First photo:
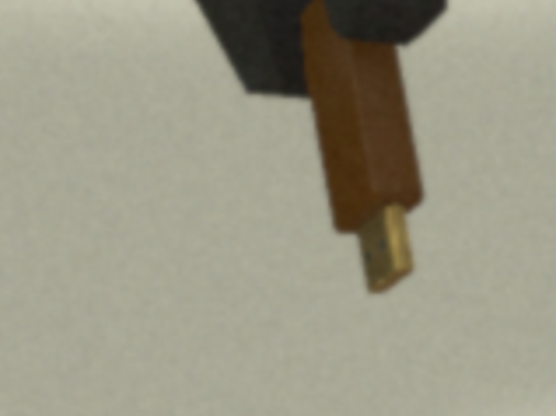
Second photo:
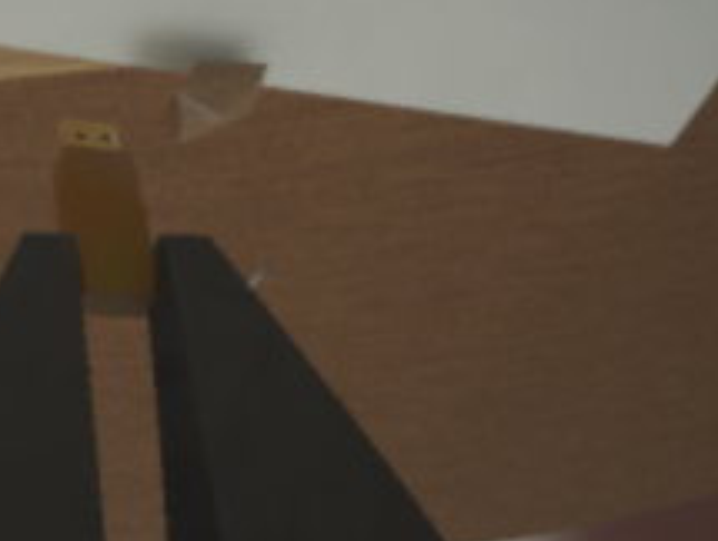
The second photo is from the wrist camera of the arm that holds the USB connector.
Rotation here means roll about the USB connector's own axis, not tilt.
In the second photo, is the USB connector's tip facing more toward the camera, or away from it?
away
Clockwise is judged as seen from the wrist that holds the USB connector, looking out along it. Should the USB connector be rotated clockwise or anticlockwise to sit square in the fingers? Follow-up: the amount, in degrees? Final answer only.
anticlockwise, 7°
